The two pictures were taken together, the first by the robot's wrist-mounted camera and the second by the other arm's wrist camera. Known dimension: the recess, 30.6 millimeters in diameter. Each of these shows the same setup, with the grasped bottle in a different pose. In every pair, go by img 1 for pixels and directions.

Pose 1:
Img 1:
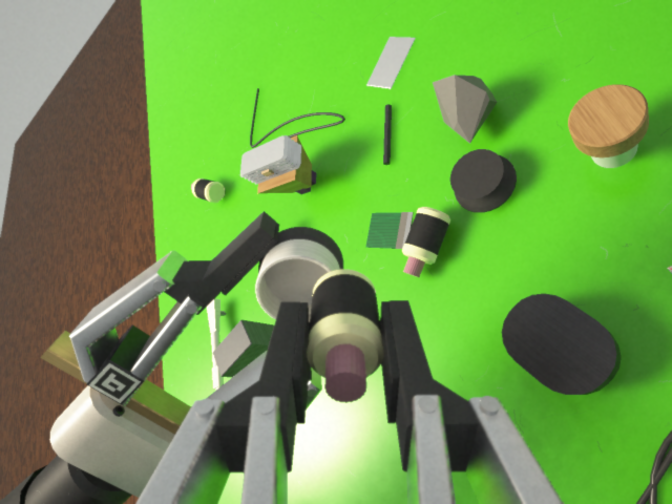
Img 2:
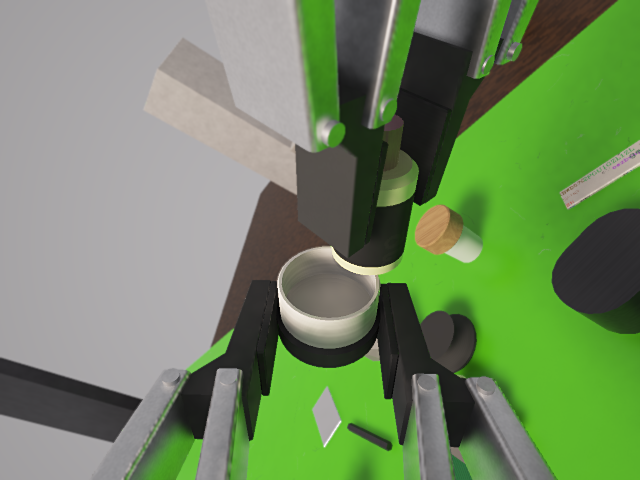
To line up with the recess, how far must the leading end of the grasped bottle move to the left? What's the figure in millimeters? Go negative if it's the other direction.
18.1
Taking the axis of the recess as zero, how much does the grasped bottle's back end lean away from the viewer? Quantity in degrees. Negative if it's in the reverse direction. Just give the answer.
0.0
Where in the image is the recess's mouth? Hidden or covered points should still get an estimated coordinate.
(297, 292)
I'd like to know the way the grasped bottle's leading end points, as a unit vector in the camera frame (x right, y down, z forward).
[0.01, -0.47, 0.88]

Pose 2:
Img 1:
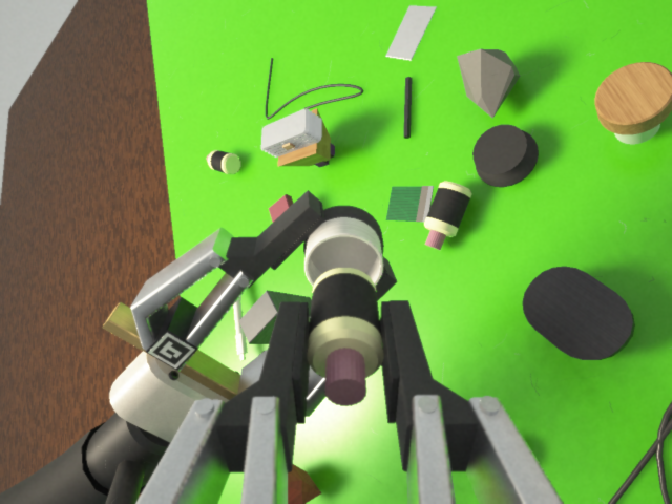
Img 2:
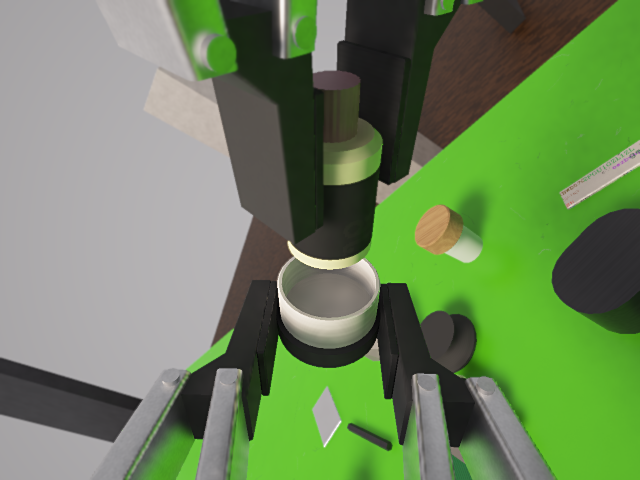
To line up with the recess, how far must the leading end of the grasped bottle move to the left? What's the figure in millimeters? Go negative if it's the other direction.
0.0
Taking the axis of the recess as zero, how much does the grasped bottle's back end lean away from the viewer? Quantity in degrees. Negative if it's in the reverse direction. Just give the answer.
0.0
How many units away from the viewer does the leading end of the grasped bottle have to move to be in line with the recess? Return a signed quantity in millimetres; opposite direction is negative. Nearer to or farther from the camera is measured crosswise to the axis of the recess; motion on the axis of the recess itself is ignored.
0.0
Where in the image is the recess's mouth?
(343, 268)
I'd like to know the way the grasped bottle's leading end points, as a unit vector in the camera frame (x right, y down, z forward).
[0.01, -0.54, 0.84]

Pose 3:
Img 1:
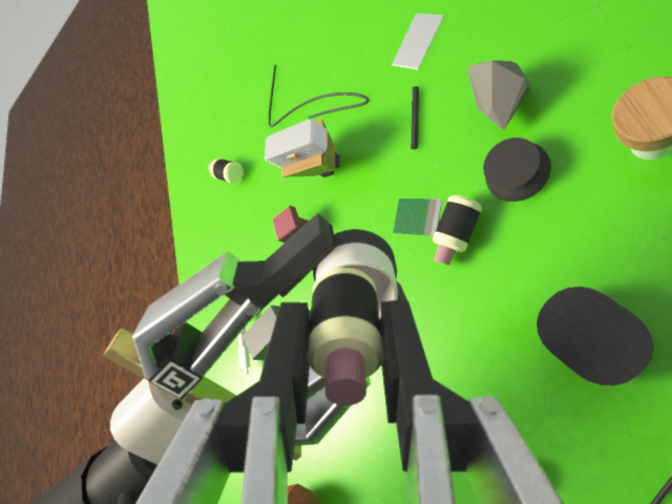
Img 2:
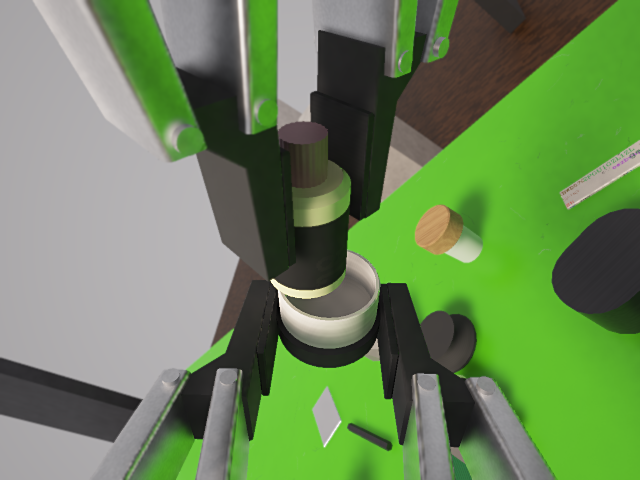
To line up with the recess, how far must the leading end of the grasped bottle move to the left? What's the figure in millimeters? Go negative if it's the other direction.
-4.6
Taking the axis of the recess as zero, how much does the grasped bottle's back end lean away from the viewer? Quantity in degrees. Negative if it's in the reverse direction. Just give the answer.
0.0
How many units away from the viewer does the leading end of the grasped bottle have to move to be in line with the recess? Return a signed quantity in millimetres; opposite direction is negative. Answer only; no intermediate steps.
5.2
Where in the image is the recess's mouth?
(356, 296)
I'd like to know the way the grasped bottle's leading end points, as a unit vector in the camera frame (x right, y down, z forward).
[0.01, -0.54, 0.84]

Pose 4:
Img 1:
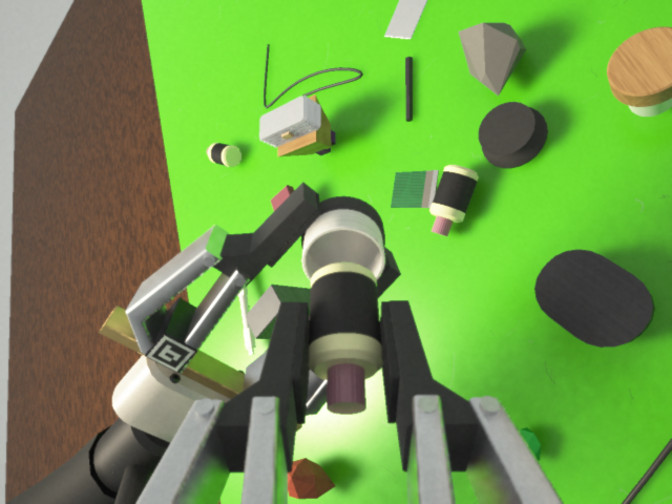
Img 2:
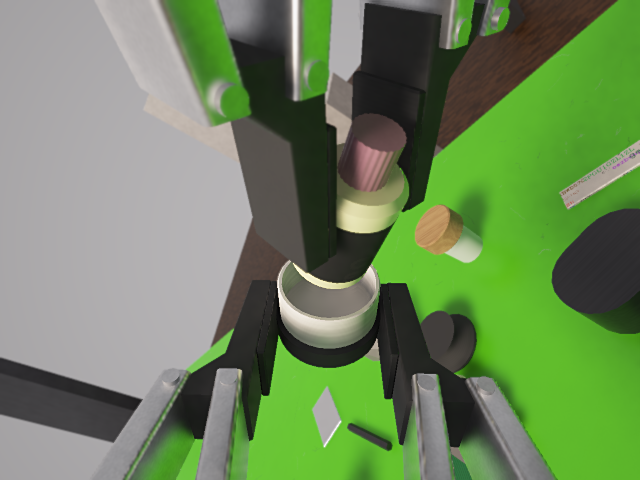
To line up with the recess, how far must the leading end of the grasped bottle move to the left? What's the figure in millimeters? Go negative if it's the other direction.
-0.1
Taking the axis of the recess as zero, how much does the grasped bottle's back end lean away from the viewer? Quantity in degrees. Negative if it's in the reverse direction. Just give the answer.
17.4
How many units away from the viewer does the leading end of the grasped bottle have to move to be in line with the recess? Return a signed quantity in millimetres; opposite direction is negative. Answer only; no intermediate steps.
0.1
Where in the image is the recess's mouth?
(343, 262)
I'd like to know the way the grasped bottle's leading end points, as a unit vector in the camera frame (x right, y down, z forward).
[-0.01, -0.79, 0.62]
